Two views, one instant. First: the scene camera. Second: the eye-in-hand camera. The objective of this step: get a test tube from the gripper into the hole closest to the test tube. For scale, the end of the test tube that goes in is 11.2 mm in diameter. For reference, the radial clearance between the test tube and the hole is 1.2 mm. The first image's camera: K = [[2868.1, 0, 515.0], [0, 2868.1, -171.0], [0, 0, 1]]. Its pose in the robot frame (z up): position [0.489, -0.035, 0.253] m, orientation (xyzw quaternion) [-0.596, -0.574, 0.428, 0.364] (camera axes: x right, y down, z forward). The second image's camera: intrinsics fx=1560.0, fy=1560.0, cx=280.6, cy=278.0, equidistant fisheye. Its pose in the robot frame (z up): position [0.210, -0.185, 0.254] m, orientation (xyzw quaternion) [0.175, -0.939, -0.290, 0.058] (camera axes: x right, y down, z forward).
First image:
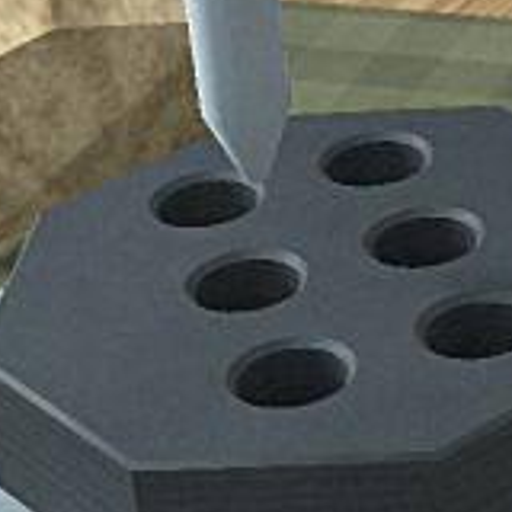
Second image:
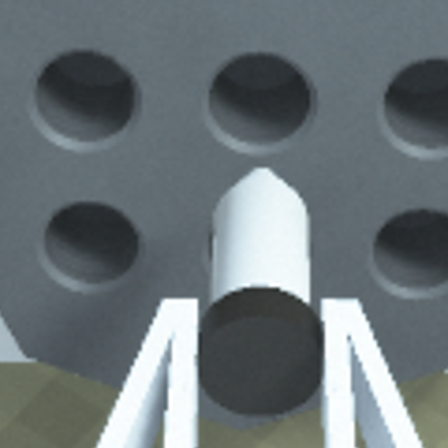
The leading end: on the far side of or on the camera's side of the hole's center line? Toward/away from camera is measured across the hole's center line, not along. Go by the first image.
far side
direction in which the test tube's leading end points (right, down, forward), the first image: [0.09, 0.93, 0.37]
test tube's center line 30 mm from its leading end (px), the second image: (260, 314)
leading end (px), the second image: (261, 176)
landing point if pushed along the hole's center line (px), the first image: (270, 272)
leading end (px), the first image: (256, 178)
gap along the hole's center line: 13.5 mm
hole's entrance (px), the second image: (259, 104)
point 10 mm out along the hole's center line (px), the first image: (236, 210)
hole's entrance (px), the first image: (246, 279)
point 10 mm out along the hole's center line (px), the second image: (259, 140)
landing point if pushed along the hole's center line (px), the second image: (261, 125)
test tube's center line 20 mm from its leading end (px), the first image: (236, 34)
